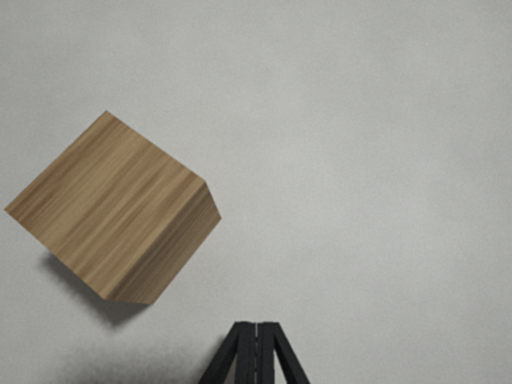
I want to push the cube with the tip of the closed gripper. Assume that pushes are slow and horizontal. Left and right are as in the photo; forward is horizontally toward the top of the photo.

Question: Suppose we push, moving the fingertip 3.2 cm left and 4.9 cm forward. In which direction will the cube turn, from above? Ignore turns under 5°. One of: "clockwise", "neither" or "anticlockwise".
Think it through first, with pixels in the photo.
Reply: The push goes from (256, 327) to (165, 174).
In the photo, it goes mostly up.
The center of mass is at (131, 214).
The push's line passes right of the center of mass.
Pushing up, right of the center of mass, turns it counterclockwise.
Answer: anticlockwise

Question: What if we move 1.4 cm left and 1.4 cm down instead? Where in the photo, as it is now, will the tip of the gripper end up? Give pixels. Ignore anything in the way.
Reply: (216, 326)
